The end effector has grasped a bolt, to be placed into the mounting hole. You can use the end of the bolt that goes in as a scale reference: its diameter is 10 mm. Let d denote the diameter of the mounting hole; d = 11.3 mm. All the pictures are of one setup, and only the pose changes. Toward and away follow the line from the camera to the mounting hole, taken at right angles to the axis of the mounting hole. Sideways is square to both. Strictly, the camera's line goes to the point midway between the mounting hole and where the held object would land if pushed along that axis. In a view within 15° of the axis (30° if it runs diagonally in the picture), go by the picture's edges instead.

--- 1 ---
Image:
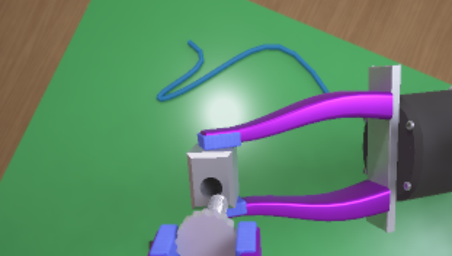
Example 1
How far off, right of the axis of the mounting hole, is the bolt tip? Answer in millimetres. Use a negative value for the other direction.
6.2
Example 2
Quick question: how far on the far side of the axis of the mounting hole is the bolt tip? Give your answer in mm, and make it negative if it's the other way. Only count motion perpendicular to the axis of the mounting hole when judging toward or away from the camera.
5.0
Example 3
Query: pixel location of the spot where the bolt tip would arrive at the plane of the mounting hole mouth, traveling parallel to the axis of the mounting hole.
(218, 202)
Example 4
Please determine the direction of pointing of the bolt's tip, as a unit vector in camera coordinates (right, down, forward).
[-0.01, -0.33, 0.95]

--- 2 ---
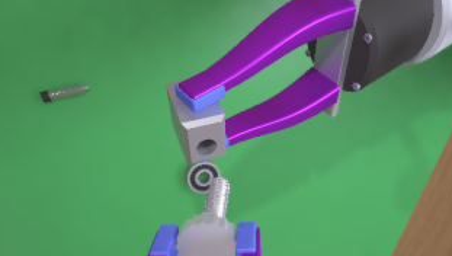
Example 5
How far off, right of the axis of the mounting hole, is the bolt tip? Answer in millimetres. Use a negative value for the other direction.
-1.4
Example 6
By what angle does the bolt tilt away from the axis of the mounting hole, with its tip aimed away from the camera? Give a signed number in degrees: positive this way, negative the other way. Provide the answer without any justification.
29
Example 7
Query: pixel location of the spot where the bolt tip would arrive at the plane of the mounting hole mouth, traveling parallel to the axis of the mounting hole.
(204, 148)
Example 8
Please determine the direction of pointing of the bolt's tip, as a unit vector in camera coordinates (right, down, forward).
[0.01, -0.52, 0.86]

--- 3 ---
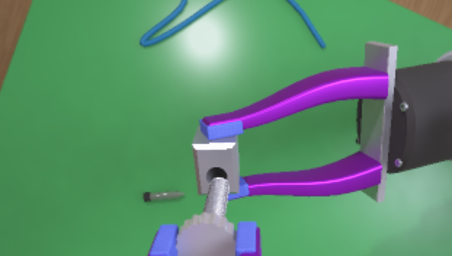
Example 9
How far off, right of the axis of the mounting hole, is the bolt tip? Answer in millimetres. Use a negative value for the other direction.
2.0
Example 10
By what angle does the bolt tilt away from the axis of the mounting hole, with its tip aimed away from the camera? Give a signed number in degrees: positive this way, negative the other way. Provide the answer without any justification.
-2
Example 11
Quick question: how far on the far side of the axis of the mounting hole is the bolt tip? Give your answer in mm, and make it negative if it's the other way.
-3.3
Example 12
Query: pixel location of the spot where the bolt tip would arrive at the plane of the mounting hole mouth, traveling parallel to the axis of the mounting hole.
(221, 171)
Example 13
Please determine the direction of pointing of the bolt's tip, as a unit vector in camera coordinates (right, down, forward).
[0.01, -0.52, 0.86]

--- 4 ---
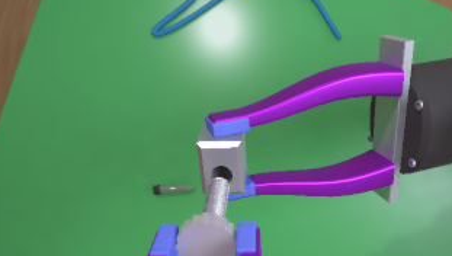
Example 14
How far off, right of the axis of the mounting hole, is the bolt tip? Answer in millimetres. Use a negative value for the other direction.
0.0
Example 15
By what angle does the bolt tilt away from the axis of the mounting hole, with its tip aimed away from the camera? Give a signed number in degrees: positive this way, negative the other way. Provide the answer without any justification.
0
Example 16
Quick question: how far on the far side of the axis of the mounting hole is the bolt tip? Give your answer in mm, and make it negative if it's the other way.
0.0
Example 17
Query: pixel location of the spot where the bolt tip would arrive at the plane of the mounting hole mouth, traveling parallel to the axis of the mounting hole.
(221, 176)
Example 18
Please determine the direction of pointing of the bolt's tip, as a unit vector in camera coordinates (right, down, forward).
[0.01, -0.52, 0.86]

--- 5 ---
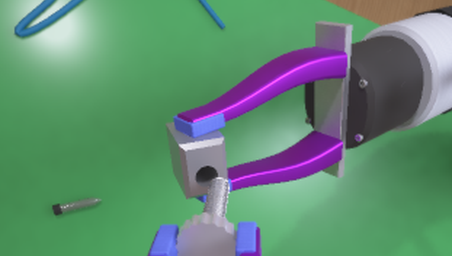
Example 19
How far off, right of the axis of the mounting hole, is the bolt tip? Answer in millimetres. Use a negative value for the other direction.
4.7
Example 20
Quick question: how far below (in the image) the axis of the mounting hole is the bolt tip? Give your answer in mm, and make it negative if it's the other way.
3.6
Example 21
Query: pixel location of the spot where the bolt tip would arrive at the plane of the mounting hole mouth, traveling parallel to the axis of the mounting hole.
(216, 181)
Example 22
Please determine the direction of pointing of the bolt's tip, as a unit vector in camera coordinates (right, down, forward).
[0.01, -0.52, 0.86]
